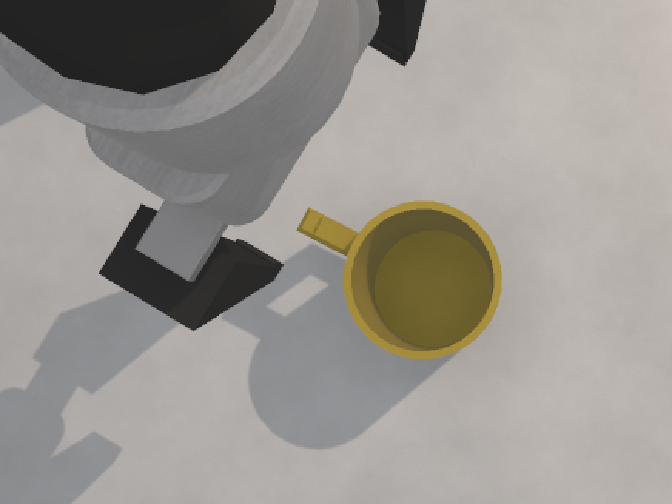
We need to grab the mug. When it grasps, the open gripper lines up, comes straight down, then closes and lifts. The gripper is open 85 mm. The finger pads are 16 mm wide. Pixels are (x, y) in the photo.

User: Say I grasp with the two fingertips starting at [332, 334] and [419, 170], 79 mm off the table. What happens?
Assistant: It's held firmly, and lifts cleanly.
